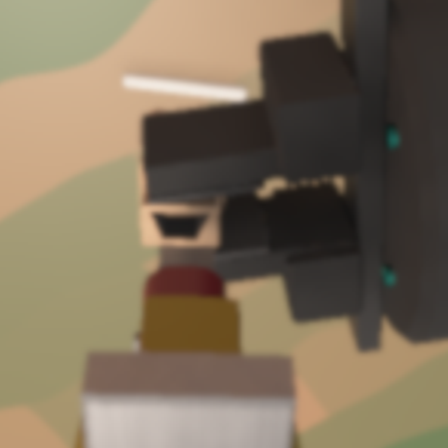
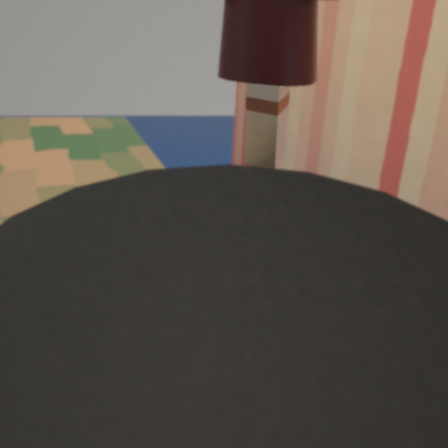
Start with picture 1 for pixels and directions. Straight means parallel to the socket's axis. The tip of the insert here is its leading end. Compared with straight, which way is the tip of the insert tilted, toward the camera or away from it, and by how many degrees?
Away from the camera, 2.5°
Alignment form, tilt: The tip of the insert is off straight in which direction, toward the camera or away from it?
The tip is off straight by 2.5° away from the camera.
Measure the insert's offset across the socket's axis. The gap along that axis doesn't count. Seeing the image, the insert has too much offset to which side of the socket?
The right
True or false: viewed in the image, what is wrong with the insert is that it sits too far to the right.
True
